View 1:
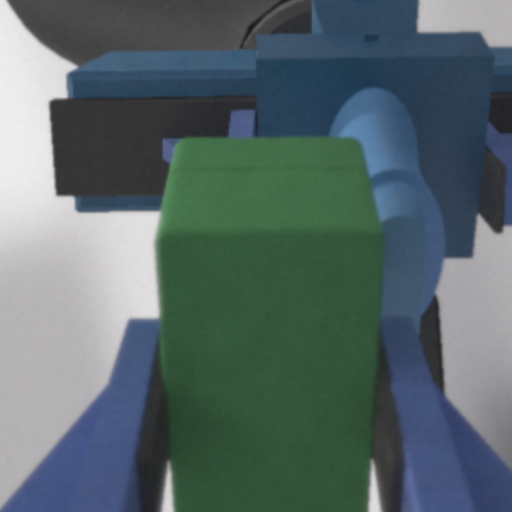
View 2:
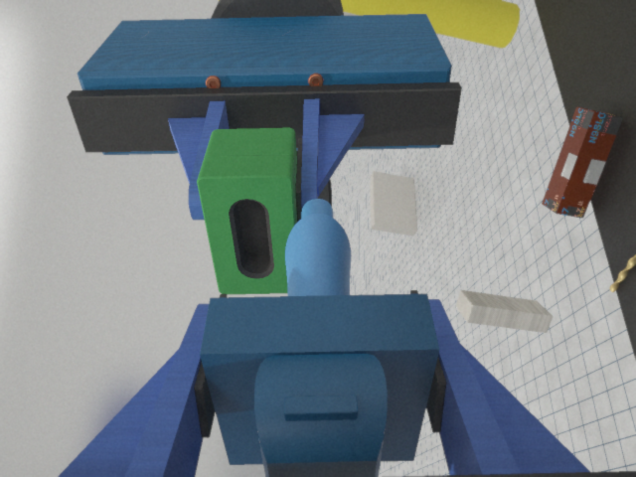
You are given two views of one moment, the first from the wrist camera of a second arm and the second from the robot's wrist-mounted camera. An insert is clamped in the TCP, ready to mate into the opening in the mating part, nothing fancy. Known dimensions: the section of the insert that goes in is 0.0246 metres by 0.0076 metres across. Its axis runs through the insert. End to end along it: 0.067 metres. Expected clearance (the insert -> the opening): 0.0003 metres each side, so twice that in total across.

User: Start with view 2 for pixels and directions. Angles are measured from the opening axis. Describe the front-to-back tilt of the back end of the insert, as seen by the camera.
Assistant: Leaning away from the camera
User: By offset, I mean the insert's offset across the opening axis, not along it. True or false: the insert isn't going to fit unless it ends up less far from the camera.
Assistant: False
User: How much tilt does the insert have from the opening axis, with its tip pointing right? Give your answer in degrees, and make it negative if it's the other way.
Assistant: -1
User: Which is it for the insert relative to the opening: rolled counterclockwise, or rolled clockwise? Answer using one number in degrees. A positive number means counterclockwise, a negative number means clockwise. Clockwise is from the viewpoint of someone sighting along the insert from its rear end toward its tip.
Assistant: -1
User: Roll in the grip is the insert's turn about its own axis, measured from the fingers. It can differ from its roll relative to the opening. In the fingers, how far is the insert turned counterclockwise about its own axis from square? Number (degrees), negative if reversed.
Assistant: 0
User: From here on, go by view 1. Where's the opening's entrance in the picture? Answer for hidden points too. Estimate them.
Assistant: (269, 276)
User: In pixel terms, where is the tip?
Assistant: (396, 289)
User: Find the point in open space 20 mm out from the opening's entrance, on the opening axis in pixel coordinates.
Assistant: (269, 208)
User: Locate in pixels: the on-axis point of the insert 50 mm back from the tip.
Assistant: (364, 133)
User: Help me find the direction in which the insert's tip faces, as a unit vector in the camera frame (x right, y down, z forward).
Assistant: [0.00, 0.49, -0.87]
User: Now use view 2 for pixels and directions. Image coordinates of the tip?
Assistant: (317, 235)
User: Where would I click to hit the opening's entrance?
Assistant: (252, 241)
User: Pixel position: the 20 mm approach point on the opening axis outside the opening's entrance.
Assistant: (244, 296)
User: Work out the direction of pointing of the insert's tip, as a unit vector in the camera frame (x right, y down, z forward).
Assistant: [-0.02, -0.67, 0.74]
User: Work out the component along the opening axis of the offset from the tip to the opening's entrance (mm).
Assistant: 3 mm
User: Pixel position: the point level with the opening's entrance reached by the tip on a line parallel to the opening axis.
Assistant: (317, 228)
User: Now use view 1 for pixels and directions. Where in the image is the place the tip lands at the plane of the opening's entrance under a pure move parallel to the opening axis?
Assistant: (398, 300)
